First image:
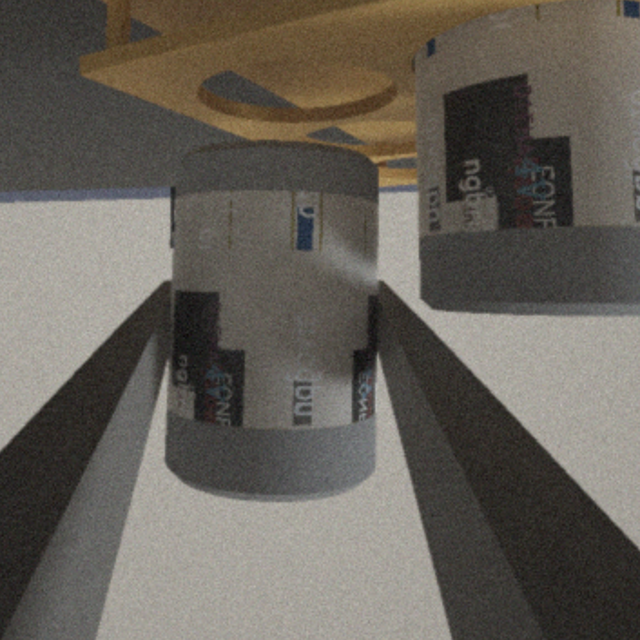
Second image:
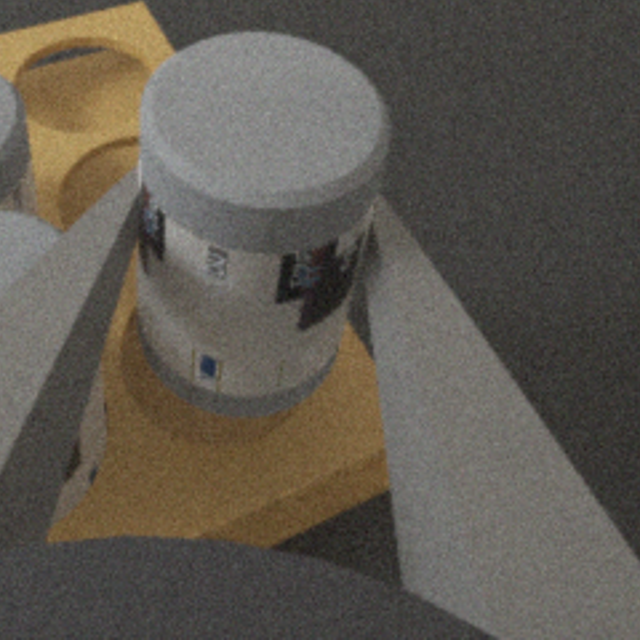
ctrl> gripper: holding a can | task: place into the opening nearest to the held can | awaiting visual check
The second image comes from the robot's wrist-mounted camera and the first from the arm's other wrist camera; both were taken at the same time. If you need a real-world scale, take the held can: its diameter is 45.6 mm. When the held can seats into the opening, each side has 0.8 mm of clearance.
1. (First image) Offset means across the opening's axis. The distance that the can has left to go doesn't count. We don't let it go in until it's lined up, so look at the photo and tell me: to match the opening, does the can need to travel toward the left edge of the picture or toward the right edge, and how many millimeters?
Toward the right edge, 4 mm

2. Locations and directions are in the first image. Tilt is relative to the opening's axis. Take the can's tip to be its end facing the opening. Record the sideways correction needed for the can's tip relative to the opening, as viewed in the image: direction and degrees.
Left, 2°

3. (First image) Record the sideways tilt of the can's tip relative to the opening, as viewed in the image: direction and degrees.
Right, 2°

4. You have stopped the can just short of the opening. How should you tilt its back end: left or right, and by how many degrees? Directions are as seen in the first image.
Right, 2°

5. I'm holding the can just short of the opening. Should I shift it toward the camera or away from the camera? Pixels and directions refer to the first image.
I should shift it away from the camera.
